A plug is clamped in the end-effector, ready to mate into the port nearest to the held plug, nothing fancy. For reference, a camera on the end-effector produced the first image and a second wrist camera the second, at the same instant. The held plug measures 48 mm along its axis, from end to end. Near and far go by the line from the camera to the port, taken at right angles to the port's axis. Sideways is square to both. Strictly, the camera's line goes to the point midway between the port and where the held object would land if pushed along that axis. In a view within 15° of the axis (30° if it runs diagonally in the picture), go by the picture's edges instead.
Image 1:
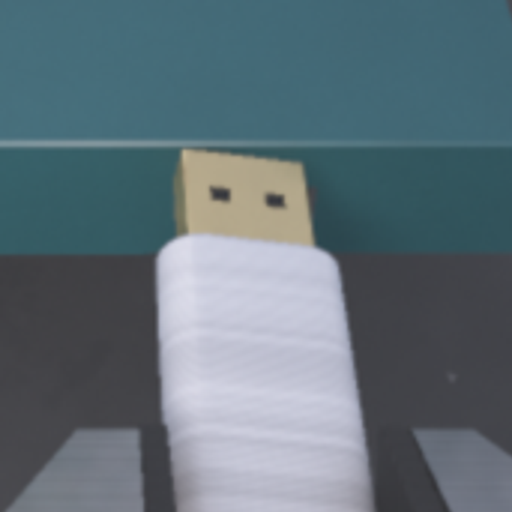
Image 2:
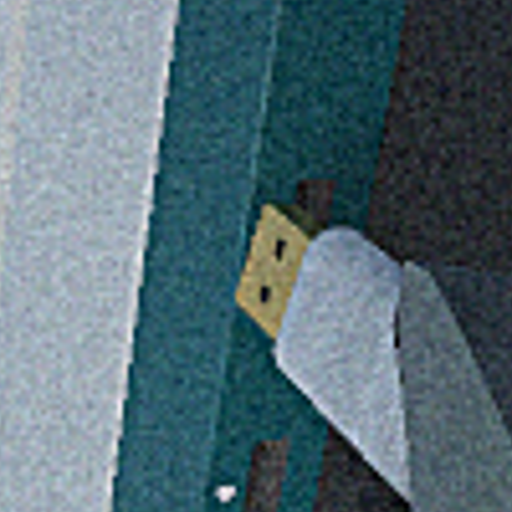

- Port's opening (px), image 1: [253, 203]
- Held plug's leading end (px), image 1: [237, 170]
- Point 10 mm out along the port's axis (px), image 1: [261, 278]
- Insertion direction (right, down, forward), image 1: [0.00, -0.70, 0.72]
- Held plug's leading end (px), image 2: [266, 252]
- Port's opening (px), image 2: [308, 230]
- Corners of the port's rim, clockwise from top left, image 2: [297, 180], [335, 179], [318, 279], [280, 281]
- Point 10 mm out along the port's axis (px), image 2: [351, 267]
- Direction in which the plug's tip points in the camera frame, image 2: [-0.47, -0.32, 0.82]
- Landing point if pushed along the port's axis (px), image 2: [262, 249]
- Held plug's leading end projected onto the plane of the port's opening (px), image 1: [237, 164]
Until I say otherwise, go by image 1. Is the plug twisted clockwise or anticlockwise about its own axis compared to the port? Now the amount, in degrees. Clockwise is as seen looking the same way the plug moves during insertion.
10° clockwise
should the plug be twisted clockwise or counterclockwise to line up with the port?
counterclockwise
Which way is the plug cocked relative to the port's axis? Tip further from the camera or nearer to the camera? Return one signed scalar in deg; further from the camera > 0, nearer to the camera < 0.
-1
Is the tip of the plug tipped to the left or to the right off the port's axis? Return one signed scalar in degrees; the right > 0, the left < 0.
0
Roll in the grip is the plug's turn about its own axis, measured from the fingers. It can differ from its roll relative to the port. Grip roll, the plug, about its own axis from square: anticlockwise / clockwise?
Clockwise
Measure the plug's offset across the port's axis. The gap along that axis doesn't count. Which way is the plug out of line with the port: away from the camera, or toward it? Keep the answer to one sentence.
It is out of line toward the camera.
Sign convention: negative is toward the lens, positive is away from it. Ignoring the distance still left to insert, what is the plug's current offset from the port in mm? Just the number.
-6
